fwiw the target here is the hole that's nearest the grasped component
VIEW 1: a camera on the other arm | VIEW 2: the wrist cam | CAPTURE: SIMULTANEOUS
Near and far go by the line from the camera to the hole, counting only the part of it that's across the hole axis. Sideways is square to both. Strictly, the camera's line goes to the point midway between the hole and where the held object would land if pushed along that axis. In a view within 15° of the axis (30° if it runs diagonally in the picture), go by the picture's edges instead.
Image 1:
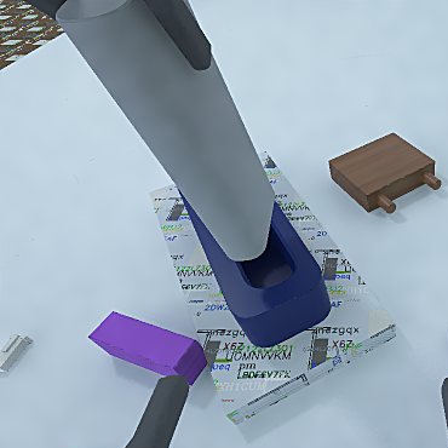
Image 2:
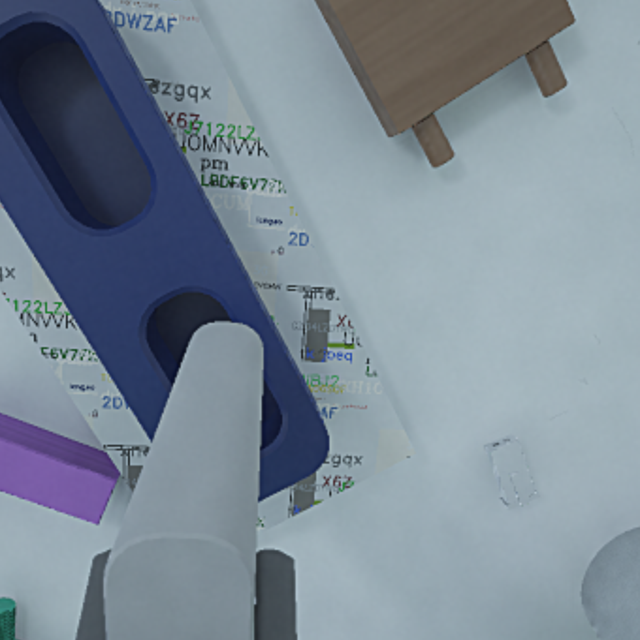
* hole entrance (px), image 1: (259, 249)
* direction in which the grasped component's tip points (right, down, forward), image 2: [-0.06, -0.36, 0.93]
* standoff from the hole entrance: 20 mm
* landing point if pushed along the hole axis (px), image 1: (265, 252)
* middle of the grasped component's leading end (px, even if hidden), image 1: (252, 222)
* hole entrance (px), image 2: (215, 379)
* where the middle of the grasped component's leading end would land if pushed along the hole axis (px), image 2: (226, 387)
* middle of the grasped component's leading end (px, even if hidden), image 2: (225, 407)
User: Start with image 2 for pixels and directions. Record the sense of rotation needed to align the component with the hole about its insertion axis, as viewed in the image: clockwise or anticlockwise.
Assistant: anticlockwise
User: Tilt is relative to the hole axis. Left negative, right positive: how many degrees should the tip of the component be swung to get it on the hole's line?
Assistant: -2°
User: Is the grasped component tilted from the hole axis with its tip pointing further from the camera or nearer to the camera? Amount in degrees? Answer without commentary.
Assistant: 6° nearer
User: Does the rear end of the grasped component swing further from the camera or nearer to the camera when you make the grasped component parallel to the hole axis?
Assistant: nearer
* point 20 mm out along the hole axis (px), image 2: (213, 399)
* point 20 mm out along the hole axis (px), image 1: (246, 220)
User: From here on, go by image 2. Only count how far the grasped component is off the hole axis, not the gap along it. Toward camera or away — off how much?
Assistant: 2 mm away from the camera.
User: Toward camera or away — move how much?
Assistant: 2 mm toward the camera.
